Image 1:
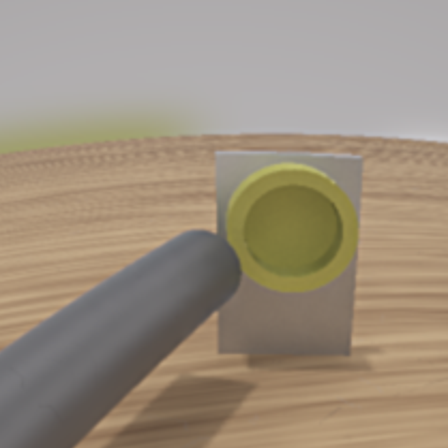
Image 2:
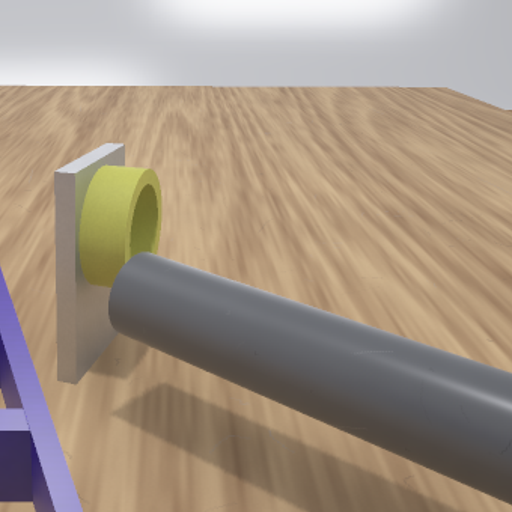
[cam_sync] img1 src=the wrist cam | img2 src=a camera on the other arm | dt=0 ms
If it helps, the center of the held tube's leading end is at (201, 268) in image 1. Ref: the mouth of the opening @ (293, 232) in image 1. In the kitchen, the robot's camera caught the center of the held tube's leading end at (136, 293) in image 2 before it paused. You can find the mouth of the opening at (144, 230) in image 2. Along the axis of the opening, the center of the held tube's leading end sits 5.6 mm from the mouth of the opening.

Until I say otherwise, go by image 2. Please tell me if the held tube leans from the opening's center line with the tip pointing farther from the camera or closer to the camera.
Farther
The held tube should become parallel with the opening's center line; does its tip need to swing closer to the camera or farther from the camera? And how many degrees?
19 deg closer
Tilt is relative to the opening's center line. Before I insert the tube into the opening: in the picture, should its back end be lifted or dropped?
Lifted
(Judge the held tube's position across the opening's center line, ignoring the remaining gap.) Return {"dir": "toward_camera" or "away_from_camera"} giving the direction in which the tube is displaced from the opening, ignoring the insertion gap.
{"dir": "toward_camera"}
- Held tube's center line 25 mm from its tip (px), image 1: (160, 299)
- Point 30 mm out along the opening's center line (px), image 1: (308, 259)
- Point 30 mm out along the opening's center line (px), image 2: (254, 243)
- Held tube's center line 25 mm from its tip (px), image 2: (221, 326)
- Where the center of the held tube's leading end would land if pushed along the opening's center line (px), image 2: (115, 290)
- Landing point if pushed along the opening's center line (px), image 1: (201, 263)
